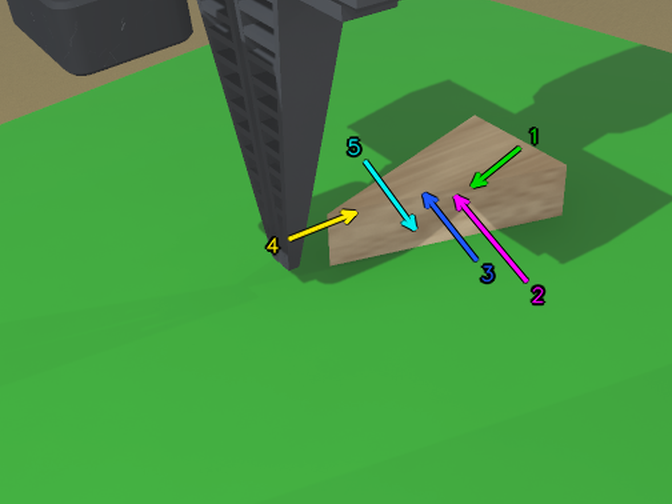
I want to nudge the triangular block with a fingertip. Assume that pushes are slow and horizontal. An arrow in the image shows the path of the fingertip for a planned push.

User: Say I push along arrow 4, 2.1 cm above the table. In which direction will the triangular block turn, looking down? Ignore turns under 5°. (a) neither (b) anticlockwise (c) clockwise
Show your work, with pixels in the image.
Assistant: The push goes from (290, 238) to (354, 213).
In the image, it goes mostly right.
The center of mass is at (458, 187). Projected to the push's height, it's at (459, 172).
The push's line passes through the center of mass.
Pushing right, through the center of mass, slides it with almost no turn.
Answer: a
